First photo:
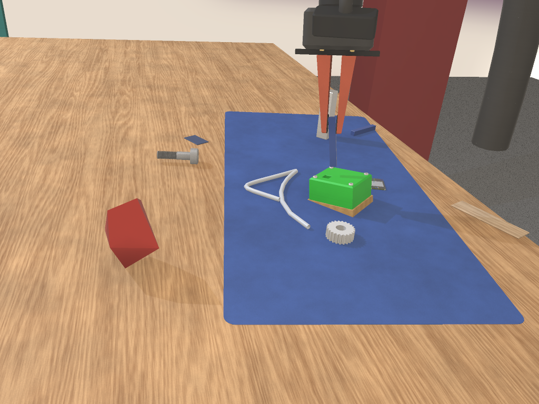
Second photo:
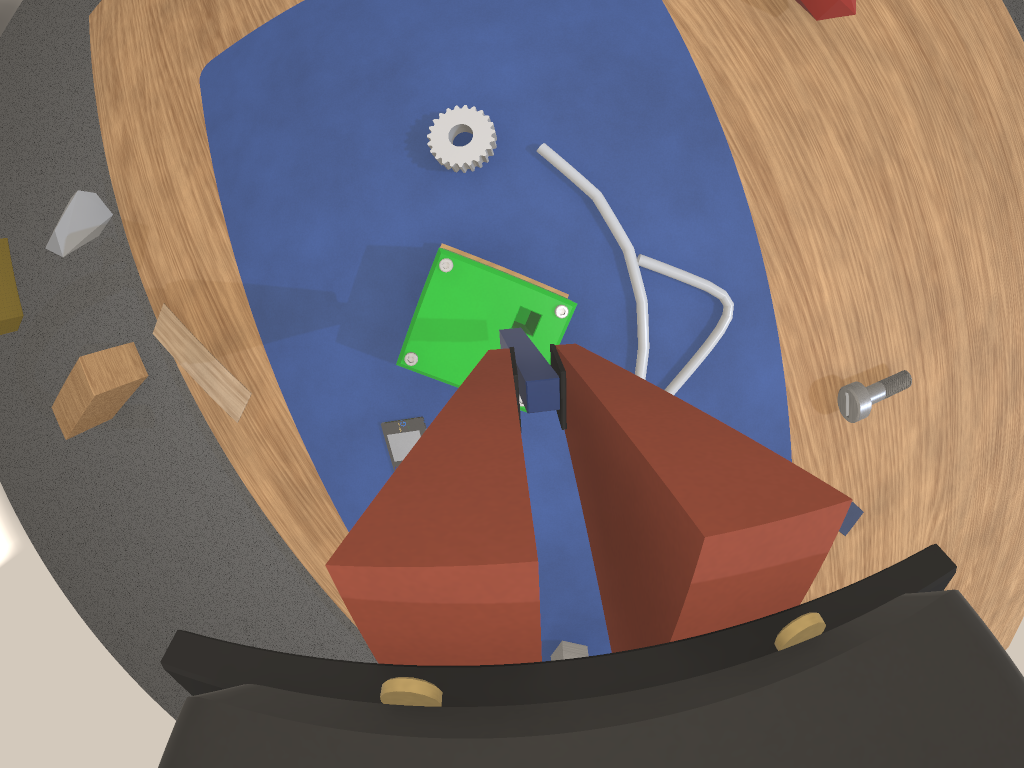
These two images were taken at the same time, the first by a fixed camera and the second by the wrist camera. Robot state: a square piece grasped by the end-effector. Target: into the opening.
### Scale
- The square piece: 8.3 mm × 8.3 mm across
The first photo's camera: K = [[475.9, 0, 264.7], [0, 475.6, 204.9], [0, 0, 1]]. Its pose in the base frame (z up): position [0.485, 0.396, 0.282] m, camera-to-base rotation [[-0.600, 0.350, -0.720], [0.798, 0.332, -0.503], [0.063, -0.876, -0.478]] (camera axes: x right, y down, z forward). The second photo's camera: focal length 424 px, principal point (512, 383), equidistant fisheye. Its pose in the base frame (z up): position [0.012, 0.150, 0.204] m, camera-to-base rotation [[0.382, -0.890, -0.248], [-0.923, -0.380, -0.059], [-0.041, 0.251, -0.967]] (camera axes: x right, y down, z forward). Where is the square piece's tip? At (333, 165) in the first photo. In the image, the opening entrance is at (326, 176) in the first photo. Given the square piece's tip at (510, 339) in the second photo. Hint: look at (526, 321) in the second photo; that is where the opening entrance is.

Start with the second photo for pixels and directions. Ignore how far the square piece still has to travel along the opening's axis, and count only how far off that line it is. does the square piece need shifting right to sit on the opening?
yes
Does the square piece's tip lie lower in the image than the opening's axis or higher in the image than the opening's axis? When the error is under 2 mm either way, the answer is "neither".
lower
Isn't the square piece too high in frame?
No
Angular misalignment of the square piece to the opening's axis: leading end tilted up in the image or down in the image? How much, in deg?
1° up
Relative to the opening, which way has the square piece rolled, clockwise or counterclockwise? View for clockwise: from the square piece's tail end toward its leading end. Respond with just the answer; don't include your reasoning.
counterclockwise
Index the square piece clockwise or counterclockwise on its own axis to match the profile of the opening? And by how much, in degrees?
27° clockwise
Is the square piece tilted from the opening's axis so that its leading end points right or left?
left
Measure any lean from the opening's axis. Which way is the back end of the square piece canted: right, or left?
It's canted right.
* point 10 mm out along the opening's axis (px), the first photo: (327, 169)
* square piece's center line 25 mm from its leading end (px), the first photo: (332, 146)
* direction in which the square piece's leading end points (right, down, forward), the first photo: [0.09, 0.92, 0.37]
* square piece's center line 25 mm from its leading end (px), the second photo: (520, 356)
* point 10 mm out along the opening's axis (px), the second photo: (529, 325)
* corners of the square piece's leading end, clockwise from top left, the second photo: (499, 329), (520, 327), (522, 348), (500, 350)
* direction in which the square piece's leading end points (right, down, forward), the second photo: [-0.13, -0.32, 0.94]
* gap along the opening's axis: 13 mm
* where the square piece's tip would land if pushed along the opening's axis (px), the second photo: (508, 332)
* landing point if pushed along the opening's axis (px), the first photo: (333, 175)
